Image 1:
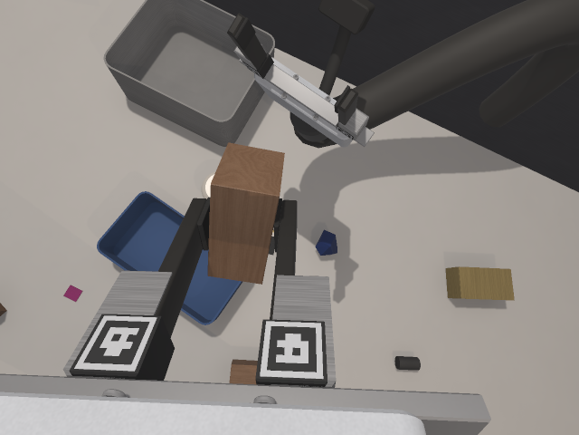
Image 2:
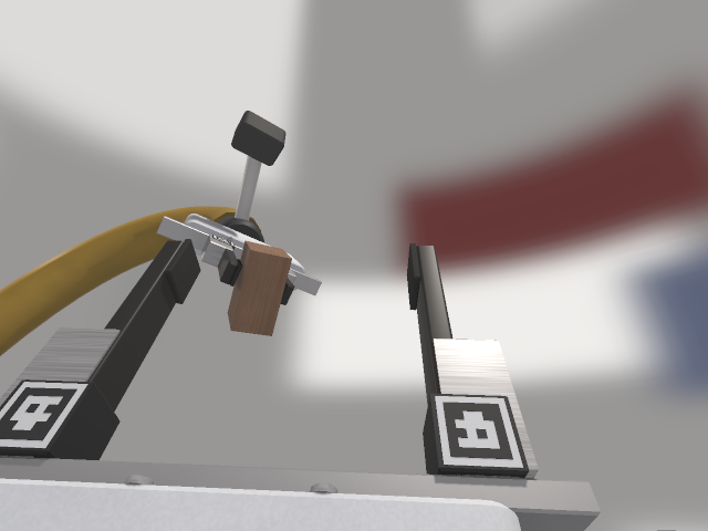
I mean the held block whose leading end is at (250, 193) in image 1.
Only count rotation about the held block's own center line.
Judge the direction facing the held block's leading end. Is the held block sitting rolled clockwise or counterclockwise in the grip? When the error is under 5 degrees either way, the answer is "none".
Counterclockwise

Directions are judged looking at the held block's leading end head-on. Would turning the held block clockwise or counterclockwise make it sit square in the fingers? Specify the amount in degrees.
11 degrees clockwise

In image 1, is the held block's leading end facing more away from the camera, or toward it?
Away

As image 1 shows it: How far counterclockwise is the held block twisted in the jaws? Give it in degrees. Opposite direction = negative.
-11
